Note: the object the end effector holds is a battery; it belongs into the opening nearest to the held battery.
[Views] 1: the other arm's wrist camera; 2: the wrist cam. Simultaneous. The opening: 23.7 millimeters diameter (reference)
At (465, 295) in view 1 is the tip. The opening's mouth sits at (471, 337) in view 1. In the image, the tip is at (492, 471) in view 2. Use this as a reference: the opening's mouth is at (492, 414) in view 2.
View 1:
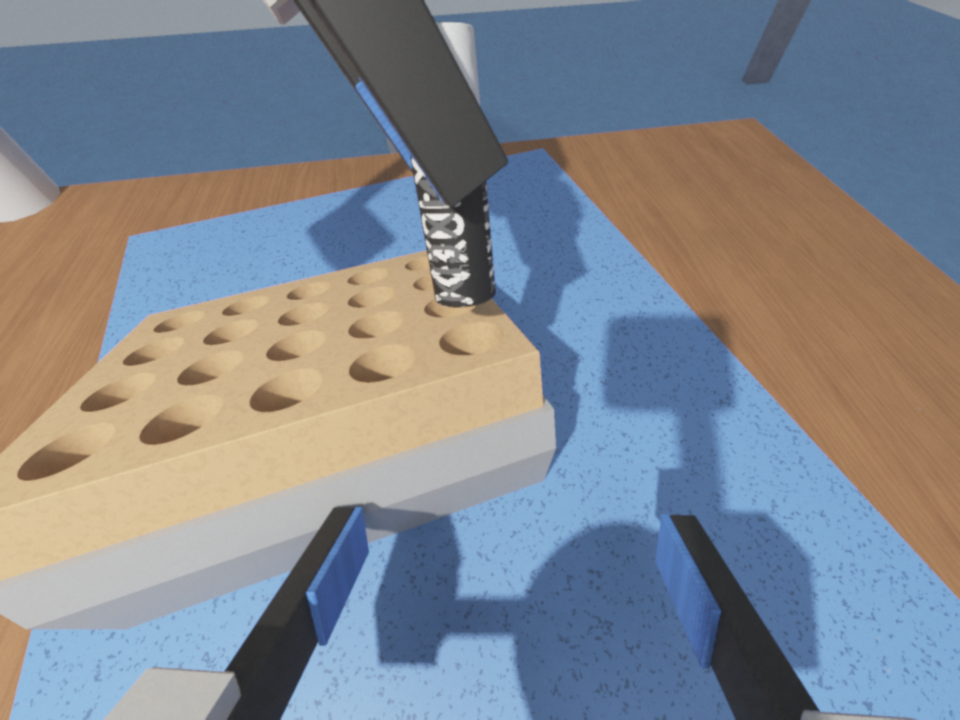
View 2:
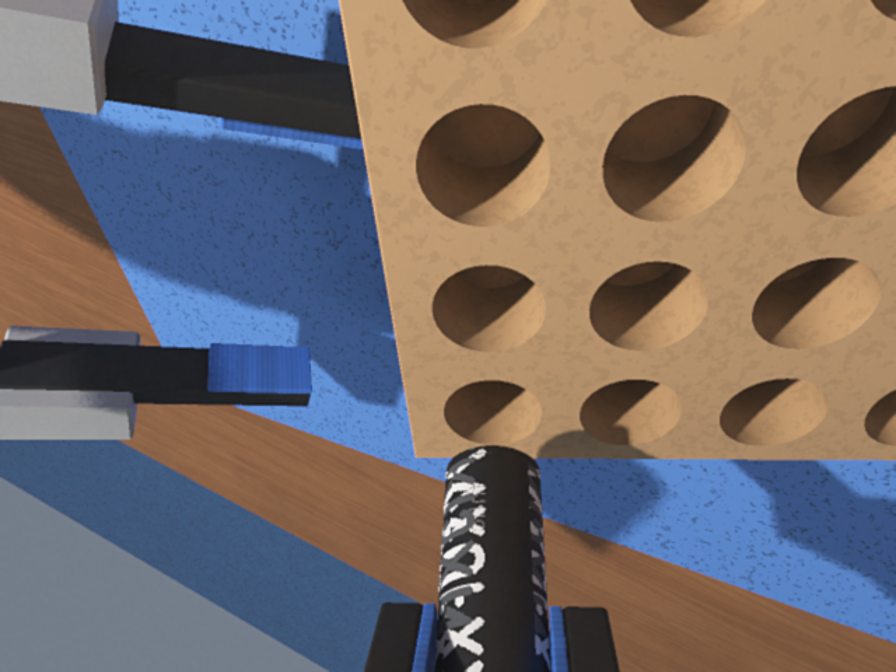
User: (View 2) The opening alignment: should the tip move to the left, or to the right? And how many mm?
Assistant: 0 mm

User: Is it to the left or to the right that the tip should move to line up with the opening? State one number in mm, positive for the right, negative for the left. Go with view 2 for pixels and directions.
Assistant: 0

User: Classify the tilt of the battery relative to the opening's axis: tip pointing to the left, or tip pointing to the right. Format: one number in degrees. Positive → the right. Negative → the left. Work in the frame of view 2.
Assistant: -1

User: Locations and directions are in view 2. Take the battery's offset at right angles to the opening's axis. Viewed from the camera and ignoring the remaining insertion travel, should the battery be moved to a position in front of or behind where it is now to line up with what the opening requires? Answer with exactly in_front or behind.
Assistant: in_front

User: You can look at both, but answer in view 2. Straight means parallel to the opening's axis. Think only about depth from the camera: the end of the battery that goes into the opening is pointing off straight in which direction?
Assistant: Toward the camera

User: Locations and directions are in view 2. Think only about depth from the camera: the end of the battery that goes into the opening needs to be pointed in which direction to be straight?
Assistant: Away from the camera
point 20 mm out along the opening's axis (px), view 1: (461, 286)
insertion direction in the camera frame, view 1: [0.14, 0.83, 0.54]
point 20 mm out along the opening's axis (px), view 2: (491, 483)
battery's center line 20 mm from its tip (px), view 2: (492, 554)
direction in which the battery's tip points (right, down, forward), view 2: [0.05, -0.71, 0.70]
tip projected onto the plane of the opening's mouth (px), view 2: (493, 416)
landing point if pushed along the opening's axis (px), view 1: (472, 336)

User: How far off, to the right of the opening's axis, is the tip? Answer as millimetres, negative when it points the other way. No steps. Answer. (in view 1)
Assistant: 1
